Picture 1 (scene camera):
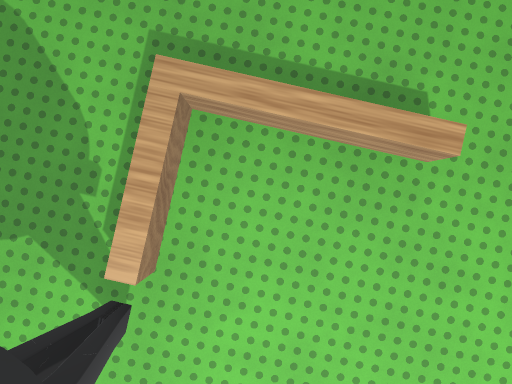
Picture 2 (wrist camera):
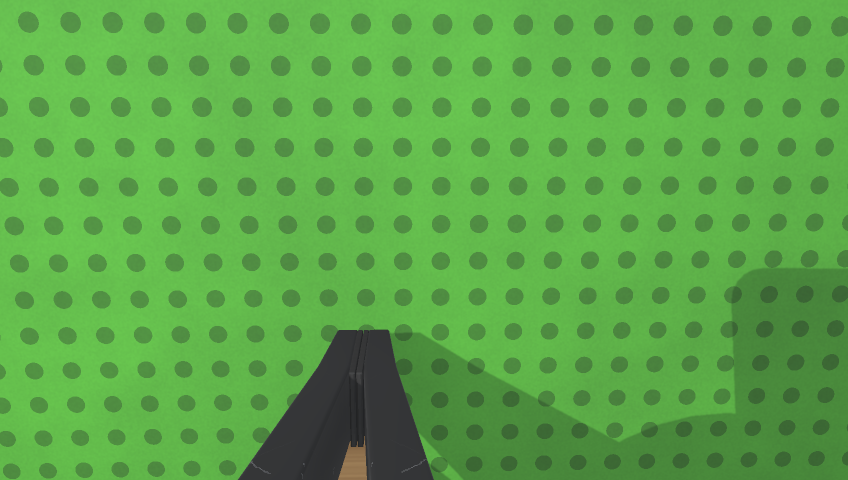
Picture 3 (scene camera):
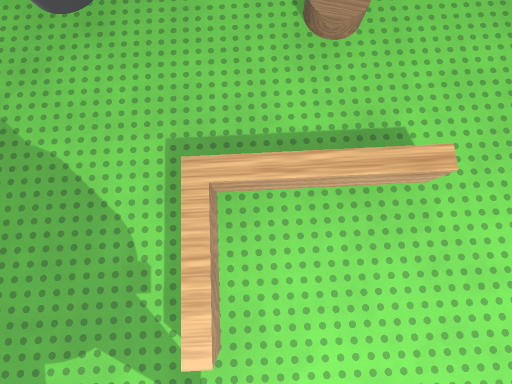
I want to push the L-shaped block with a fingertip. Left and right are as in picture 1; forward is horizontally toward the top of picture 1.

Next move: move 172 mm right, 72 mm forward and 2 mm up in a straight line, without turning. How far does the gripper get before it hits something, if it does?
All the way
